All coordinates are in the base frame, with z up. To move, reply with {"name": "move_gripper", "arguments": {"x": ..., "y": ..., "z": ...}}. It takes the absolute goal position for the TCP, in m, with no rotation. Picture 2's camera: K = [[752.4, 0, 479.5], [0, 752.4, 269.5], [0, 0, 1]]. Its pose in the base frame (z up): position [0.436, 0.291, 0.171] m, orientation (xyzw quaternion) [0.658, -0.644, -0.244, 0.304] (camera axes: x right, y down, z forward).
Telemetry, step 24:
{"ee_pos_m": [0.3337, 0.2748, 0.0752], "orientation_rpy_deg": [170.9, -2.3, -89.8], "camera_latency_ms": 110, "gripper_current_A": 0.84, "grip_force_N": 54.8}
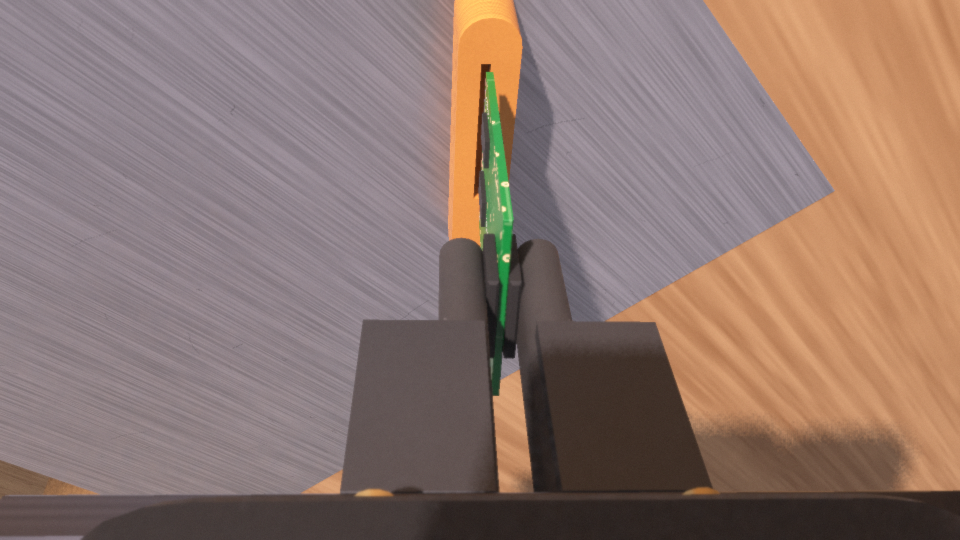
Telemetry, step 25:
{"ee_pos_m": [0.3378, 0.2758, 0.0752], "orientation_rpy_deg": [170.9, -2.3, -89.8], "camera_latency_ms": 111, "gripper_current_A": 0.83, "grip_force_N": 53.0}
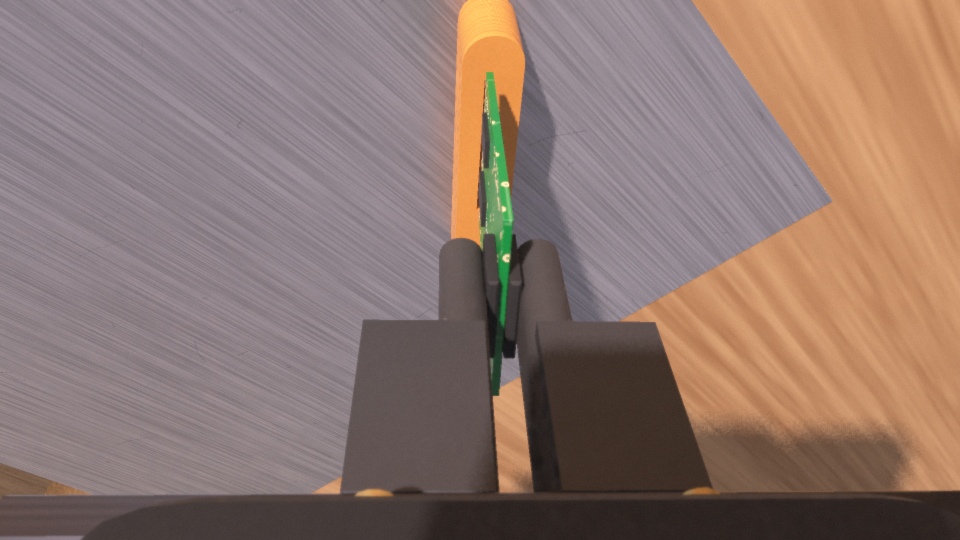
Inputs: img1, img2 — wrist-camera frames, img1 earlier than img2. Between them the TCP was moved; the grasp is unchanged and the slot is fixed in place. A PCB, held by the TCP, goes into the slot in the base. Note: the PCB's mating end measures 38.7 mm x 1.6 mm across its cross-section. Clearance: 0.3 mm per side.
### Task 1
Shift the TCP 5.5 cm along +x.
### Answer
{"name": "move_gripper", "arguments": {"x": 0.3928, "y": 0.2758, "z": 0.0752}}
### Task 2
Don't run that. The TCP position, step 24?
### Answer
[0.3337, 0.2748, 0.0752]
